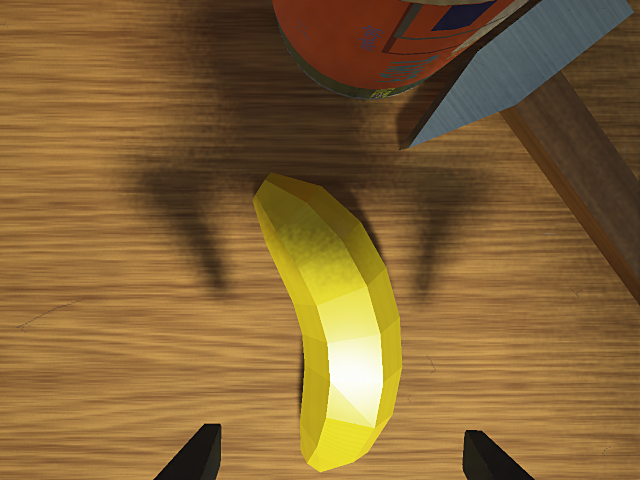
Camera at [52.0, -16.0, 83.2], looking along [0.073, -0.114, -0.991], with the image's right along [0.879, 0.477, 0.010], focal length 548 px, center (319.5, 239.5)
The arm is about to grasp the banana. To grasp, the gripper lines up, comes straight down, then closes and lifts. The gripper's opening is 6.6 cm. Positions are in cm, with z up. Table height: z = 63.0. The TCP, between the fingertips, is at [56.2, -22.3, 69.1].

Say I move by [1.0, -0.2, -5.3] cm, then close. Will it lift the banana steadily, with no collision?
Yes.

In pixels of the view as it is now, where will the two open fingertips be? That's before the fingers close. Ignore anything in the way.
[267, 388] and [445, 393]
